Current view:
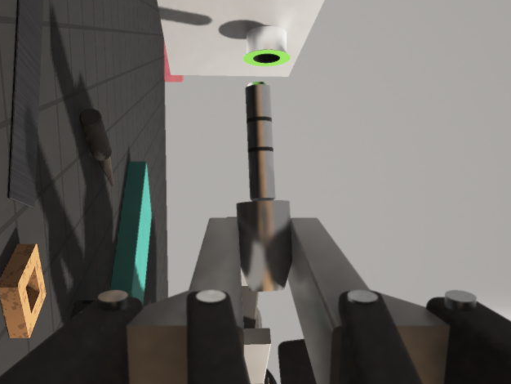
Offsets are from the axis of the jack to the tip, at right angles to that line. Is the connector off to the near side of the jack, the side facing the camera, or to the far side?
near

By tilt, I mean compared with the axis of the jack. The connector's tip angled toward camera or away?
toward

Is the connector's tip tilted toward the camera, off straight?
Yes.

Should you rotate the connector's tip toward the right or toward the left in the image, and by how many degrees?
Toward the right, 2°

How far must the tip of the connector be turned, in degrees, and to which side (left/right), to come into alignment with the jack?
2 degrees, right

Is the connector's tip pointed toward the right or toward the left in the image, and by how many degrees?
Toward the left, 2°

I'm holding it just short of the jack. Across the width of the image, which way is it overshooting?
To the left.

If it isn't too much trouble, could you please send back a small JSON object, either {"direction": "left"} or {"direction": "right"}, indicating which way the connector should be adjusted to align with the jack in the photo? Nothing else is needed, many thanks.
{"direction": "right"}
